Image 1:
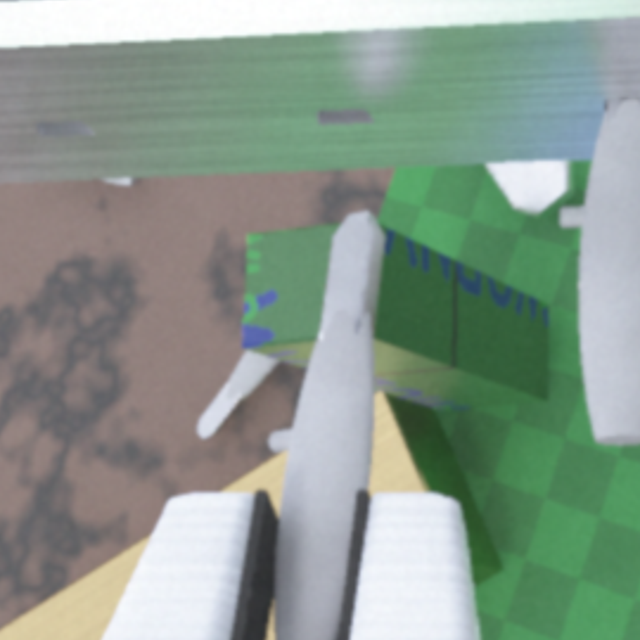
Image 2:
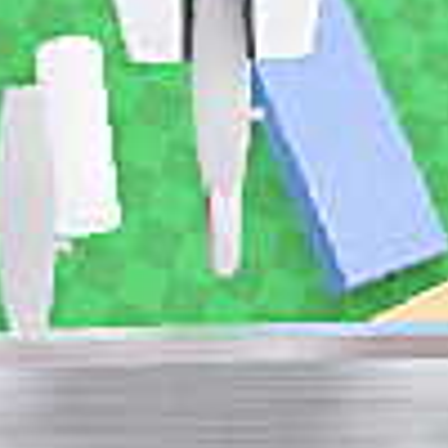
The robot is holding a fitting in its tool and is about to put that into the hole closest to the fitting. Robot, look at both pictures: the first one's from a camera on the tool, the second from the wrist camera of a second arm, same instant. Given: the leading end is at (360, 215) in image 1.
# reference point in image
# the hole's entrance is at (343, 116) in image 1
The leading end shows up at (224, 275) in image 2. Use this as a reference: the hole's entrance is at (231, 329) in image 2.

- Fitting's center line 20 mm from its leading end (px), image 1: (331, 440)
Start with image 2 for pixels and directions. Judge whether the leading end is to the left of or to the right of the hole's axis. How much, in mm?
1 mm left
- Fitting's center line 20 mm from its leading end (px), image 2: (221, 108)
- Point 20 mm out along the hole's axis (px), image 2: (227, 157)
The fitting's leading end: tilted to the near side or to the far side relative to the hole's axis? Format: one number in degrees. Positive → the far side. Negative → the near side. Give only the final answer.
+1
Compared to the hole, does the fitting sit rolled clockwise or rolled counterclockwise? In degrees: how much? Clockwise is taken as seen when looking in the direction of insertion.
17 deg counterclockwise
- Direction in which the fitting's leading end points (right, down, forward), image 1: [0.01, -0.86, 0.51]
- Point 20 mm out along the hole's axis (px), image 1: (315, 339)
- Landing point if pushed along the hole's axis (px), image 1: (367, 152)
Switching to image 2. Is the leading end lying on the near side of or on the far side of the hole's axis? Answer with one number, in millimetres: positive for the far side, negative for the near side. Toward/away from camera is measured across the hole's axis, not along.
+6
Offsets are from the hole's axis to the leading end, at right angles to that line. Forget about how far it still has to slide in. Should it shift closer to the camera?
Yes
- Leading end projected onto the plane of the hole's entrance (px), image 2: (225, 325)
